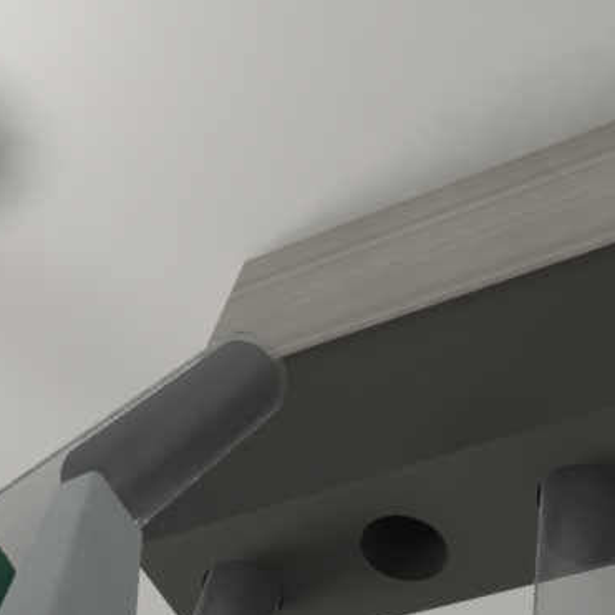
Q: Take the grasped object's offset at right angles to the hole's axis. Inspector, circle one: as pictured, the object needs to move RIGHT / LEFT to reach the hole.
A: Right
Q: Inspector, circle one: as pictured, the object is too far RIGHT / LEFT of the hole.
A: Left
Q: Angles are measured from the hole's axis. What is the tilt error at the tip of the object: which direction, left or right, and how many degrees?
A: Right, 17.5°
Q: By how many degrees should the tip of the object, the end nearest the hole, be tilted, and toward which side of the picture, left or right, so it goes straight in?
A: 17.5° to the left
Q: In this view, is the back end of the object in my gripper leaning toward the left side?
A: Yes
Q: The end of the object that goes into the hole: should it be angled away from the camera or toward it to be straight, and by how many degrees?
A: Toward the camera, 11.5°
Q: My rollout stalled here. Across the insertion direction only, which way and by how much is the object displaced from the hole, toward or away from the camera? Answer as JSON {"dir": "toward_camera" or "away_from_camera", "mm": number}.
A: {"dir": "toward_camera", "mm": 32.7}
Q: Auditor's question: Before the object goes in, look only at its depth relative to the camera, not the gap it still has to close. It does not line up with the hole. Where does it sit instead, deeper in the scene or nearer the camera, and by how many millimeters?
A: Nearer the camera, 32.7 mm
